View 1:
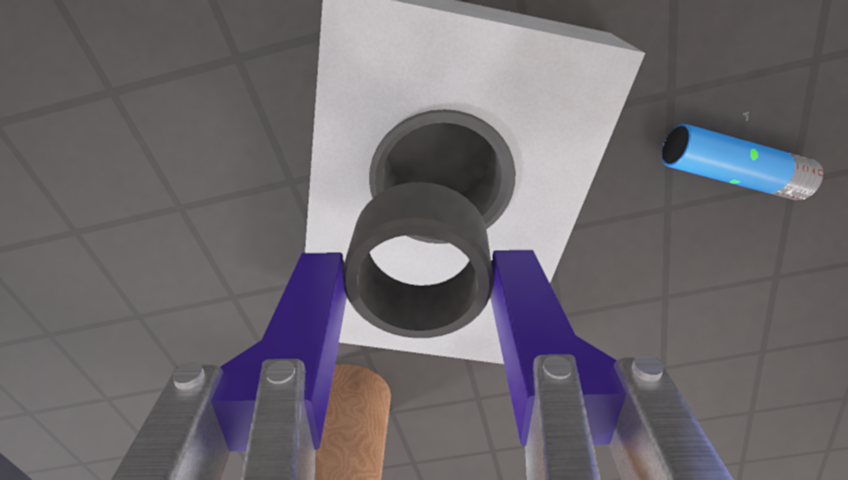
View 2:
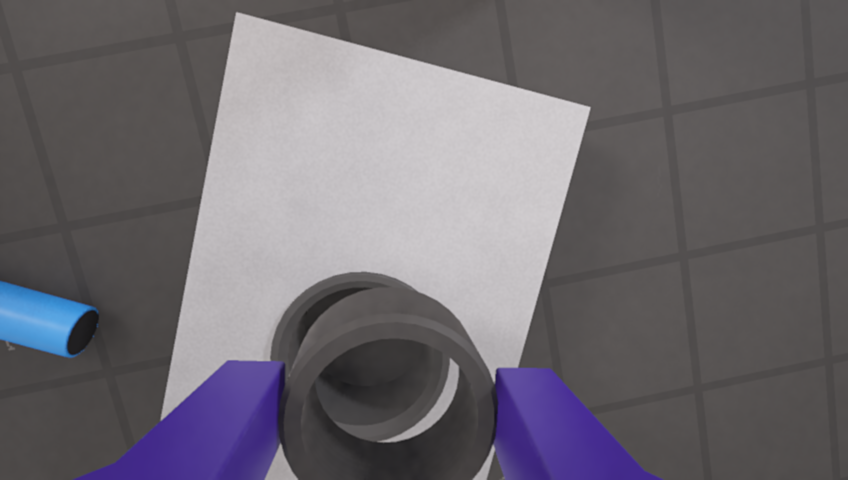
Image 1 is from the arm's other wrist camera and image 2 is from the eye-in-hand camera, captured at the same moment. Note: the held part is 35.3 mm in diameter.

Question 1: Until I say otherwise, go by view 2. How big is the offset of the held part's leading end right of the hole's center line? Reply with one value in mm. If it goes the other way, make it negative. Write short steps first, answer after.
Leading end at [387, 375], hole at [361, 361]
Gap along the axis ≈ 22.3 mm
Pushed straight in, it lands at [388, 336]
Its miss has a component of 25.0 px right
Scale that way ≈ 4.17 px/mm
Offset = 25.0 / 4.17 = 6.0 mm
So: 6.0
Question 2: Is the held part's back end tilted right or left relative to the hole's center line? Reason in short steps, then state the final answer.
Leading end at [387, 375]
10 mm back along its center line: [389, 399]
If it were straight, that would be at [387, 399]
The difference has a component of 2.4 px right
At about 5.72 px/mm, that's 2.4 / 5.72 = 0.4 mm
Its back end leans asin(0.4 / 10) = 2° that way, so its leading end points left
So: Right
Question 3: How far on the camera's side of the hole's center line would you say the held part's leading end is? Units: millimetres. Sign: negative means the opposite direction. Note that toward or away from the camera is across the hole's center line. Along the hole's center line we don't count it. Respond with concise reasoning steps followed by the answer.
View 2: leading end at [387, 375], hole at [361, 361]
View 1: leading end at [420, 242], hole at [442, 183]
Let g be the gap along the axis, d the offset away from view 2's camera, and s the offset to the right in view 2
s ≈ 6.0 mm
In view 2 it looks 1.9 mm out along the axis: 0.38 g + 0.92 d - 0.06 s = 1.9
In view 1 it looks 15.0 mm out along the axis: 0.44 g - 0.89 d - 0.14 s = 15.0
Solving: g = 22.3 mm, d = -6.8 mm
So: 6.8
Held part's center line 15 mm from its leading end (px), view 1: [417, 277]
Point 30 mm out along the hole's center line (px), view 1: [446, 238]
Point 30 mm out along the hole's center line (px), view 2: [350, 425]
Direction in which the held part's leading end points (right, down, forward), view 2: [-0.10, -0.14, 0.98]
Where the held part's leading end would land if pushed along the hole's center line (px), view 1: [420, 202]
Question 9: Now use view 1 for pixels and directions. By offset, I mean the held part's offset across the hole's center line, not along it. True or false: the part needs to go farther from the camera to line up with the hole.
False
